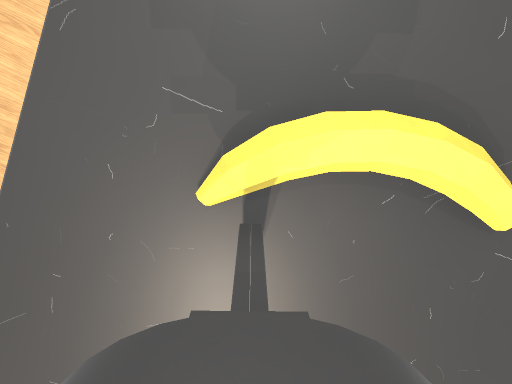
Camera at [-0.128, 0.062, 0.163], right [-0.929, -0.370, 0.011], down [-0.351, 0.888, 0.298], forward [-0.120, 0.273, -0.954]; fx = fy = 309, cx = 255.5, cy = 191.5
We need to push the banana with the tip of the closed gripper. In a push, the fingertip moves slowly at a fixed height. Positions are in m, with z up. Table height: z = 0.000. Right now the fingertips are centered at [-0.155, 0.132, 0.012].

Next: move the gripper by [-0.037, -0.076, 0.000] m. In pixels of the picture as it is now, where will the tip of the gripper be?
[378, 134]

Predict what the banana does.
It slides, and turns clockwise by about 25° (seen from above).

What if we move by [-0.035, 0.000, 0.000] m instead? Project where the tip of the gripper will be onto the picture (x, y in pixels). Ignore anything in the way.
[309, 262]

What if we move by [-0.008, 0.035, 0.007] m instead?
[241, 305]

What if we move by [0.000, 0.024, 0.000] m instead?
[235, 276]

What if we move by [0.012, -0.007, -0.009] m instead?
[235, 216]

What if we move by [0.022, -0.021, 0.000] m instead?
[226, 192]

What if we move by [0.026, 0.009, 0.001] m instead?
[198, 238]
